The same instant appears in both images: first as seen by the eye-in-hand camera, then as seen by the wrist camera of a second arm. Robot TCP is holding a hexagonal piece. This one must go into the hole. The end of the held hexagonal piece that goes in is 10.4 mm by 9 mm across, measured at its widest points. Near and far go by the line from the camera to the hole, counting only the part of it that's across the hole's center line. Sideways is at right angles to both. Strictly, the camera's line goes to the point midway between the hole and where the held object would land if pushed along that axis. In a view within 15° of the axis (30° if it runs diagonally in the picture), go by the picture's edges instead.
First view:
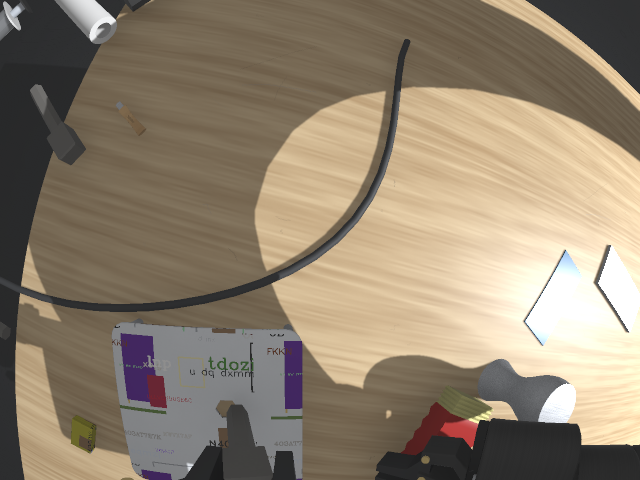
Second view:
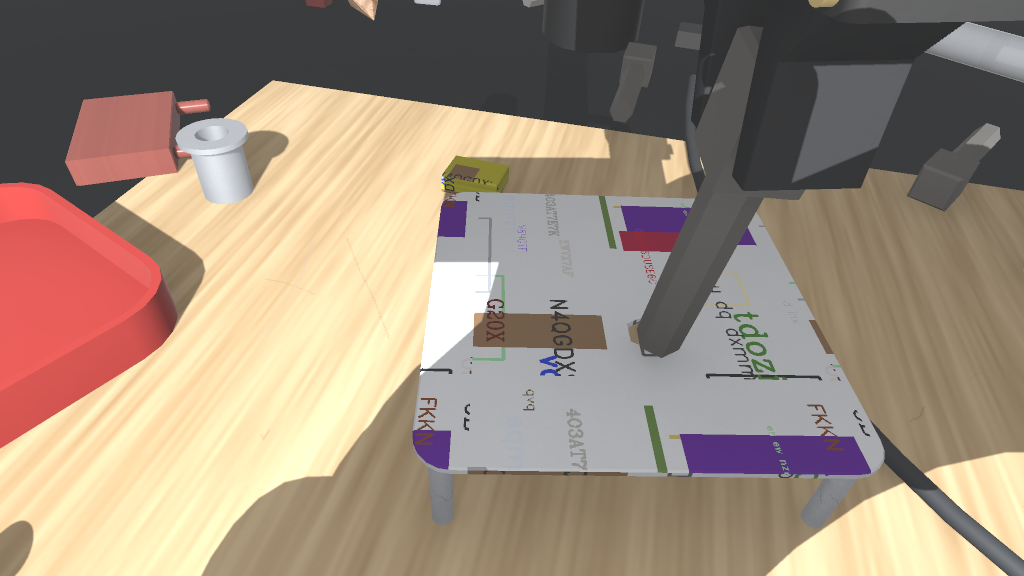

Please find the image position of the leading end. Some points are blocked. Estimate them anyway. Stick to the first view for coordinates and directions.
(236, 412)
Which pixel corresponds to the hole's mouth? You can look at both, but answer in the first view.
(227, 409)
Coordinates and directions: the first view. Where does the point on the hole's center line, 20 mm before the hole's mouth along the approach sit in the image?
(222, 428)
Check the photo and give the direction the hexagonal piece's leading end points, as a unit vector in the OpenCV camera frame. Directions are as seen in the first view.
[-0.27, 0.14, 0.95]
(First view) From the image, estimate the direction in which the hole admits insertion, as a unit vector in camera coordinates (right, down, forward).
[-0.13, 0.07, 0.99]
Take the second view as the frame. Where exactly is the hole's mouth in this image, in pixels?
(650, 332)
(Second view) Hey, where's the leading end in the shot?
(657, 339)
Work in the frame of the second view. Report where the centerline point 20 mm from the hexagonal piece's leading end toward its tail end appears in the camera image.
(686, 281)
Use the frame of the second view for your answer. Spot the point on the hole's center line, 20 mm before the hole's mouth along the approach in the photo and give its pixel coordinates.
(668, 267)
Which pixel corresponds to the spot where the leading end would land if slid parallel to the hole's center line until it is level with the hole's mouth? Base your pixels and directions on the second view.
(654, 348)
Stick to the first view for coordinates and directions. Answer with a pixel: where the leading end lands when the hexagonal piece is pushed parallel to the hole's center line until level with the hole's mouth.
(237, 409)
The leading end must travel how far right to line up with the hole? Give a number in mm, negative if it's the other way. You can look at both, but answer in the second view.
-1.9
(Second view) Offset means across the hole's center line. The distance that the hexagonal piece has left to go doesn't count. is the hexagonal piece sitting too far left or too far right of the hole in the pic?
too far right
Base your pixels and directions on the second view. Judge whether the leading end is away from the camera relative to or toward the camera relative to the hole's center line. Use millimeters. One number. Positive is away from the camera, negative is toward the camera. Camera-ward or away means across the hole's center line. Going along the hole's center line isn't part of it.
-4.9
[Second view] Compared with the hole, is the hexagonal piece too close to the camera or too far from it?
Too close
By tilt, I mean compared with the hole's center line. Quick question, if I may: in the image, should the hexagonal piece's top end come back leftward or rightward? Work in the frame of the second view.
It should come back 7° leftward.
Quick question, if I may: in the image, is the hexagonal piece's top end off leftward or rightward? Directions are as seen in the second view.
It is off 7° rightward.
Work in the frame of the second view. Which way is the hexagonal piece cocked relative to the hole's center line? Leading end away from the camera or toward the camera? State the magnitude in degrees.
6° away
